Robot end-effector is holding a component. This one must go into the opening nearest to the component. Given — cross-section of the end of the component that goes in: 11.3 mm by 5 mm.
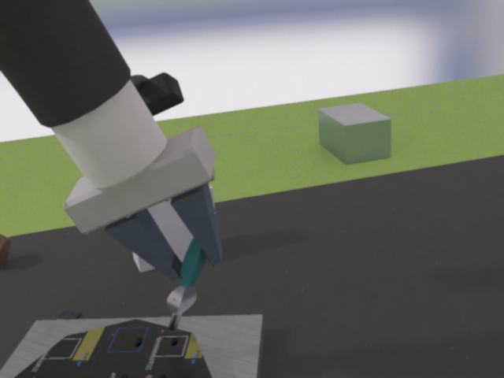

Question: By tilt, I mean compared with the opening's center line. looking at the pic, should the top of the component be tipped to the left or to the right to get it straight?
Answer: left
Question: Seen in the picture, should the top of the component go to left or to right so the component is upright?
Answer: left
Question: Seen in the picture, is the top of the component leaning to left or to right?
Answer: right
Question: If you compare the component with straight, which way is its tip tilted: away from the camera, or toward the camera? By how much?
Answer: Toward the camera, 3 degrees
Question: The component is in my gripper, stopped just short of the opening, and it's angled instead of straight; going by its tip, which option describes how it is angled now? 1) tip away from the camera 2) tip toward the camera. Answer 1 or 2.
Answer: 2
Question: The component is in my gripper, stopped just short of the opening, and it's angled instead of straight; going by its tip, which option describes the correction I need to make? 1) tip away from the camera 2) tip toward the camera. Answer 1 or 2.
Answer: 1
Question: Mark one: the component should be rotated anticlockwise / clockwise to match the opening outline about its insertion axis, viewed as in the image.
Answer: anticlockwise
